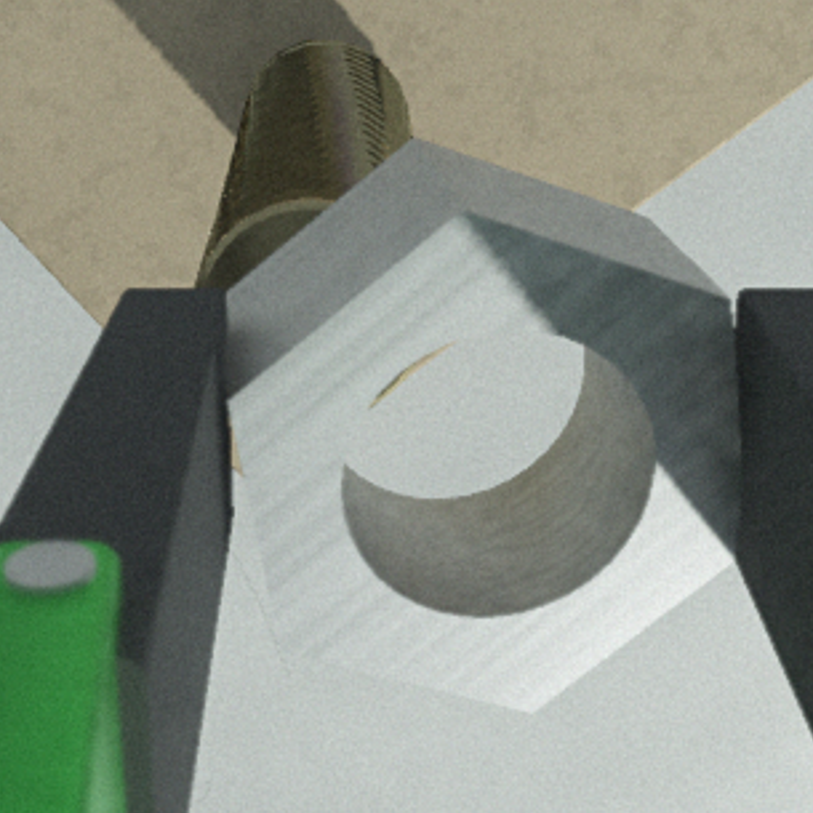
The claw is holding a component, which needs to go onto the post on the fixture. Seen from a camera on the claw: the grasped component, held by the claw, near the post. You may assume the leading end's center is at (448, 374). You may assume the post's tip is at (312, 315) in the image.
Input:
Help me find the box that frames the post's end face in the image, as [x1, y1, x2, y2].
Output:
[201, 209, 424, 416]

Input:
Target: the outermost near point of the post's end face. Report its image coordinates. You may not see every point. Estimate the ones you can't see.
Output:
(307, 209)

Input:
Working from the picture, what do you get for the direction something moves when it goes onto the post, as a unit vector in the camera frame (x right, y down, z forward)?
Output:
[0.00, -0.38, 0.93]

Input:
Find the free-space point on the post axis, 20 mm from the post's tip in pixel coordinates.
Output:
(306, 400)

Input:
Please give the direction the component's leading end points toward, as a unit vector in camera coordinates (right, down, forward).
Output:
[-0.14, -0.38, 0.91]

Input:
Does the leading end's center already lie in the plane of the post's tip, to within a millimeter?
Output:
No

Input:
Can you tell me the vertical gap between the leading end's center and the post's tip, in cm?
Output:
1.4 cm

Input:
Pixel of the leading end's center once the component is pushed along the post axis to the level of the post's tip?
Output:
(440, 315)

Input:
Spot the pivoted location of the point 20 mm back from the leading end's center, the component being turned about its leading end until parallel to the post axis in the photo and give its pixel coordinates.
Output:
(462, 477)

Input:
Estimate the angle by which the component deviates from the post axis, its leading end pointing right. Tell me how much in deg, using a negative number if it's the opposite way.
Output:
-8

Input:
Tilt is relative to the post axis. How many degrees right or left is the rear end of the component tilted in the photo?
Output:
8° right.

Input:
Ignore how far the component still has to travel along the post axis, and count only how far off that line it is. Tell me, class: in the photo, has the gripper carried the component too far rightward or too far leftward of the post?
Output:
It has carried it too far rightward.

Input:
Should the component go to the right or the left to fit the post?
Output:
It should go to the left.
